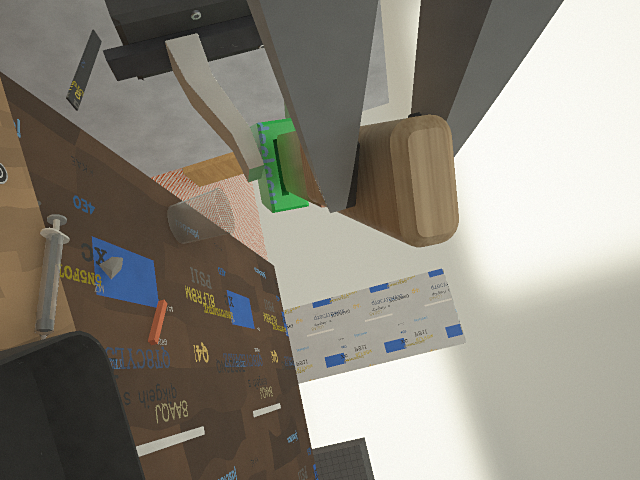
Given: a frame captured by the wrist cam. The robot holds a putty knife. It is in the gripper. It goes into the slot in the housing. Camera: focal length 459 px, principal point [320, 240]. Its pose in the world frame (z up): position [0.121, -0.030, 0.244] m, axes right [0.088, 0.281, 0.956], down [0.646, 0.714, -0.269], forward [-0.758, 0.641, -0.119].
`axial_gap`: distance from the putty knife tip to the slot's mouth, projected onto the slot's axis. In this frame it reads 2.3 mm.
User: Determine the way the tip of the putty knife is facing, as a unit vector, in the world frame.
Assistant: [-0.86, 0.42, -0.29]

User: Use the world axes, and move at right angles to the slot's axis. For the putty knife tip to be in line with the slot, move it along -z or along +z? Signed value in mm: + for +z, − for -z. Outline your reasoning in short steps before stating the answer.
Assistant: Move right ≈ 0.2 mm, along [-0.12, 0.39, 0.91]
Move toward the bottom of the picture ≈ 2.2 mm, along [0.49, 0.82, -0.29]
z: 0.2 × 0.91 + 2.2 × -0.29 = -0.5 mm
Answer: -0.5

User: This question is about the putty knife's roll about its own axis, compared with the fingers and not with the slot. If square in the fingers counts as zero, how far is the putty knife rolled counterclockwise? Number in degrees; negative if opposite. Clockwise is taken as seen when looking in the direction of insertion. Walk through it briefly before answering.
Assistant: Across its tip, its midline runs from [277, 143] to [284, 182]
Square in the fingers, that would run from [276, 143] to [286, 181]
So it's rolled about 5° clockwise
Answer: -5

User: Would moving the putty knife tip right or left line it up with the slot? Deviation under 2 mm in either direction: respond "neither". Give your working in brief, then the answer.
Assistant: Tip at [281, 162], slot at [281, 167]
Gap along the axis ≈ 2.3 mm
Pushed straight in, it lands at [280, 162]
Its miss has a component of 0.5 px left
Scale that way ≈ 2.15 px/mm
Offset = 0.5 / 2.15 = 0.2 mm
Answer: neither

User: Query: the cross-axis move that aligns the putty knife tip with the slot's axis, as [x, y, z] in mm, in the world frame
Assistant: [1.1, 1.9, -0.4]

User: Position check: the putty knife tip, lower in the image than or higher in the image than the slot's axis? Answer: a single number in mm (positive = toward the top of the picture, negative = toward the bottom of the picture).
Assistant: 2.2

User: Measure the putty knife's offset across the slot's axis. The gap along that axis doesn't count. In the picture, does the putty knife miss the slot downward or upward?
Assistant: It misses upward in the picture.

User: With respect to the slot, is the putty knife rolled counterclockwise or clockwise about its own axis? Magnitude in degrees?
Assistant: 0°

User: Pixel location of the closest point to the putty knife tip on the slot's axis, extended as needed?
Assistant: [281, 167]
